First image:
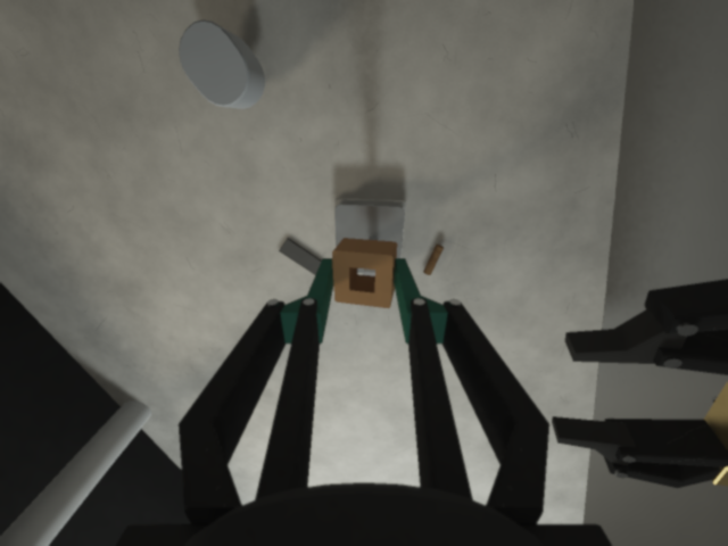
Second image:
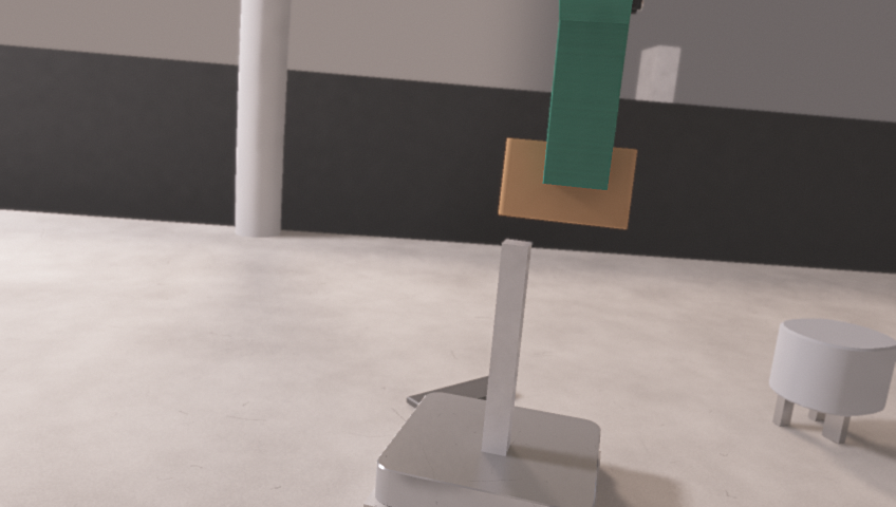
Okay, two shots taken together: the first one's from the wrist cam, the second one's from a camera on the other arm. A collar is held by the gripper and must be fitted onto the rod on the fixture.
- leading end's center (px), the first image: [369, 264]
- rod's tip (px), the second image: [517, 242]
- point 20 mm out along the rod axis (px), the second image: [524, 176]
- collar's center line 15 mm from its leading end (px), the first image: [364, 275]
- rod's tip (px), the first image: [369, 277]
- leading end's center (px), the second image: [564, 222]
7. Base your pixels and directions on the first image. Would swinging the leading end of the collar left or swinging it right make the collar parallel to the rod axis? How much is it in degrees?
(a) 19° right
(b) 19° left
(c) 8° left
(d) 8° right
c
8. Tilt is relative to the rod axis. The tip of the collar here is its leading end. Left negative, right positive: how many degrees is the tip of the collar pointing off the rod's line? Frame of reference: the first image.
8°
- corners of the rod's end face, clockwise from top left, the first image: [363, 271], [375, 272], [374, 282], [363, 282]
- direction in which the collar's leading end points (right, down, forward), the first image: [0.21, -0.45, 0.87]
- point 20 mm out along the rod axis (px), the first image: [367, 292]
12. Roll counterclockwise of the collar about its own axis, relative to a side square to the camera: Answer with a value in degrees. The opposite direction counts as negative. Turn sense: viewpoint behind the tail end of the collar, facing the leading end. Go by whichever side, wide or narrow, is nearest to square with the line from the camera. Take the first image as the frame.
22
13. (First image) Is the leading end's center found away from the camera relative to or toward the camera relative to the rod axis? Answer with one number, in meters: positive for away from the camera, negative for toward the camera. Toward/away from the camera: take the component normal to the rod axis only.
-0.0133
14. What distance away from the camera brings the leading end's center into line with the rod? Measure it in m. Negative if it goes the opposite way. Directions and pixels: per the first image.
0.0133
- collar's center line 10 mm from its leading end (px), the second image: [568, 188]
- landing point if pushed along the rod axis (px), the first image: [369, 259]
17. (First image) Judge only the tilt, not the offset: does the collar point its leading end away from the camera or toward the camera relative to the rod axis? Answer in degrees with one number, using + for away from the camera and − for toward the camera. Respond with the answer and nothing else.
-1
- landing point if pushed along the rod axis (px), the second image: [561, 248]
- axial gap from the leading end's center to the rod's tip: 0.0080 m
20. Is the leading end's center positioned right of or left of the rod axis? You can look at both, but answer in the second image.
right
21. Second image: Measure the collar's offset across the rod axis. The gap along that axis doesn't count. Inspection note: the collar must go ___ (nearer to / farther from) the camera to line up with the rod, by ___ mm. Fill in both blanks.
Farther from, 1.4 mm
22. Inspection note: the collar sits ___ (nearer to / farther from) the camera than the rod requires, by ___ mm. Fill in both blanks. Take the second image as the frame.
Nearer to, 1.4 mm
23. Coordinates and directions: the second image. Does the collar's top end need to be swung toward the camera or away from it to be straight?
The top end needs to be swung toward the camera.
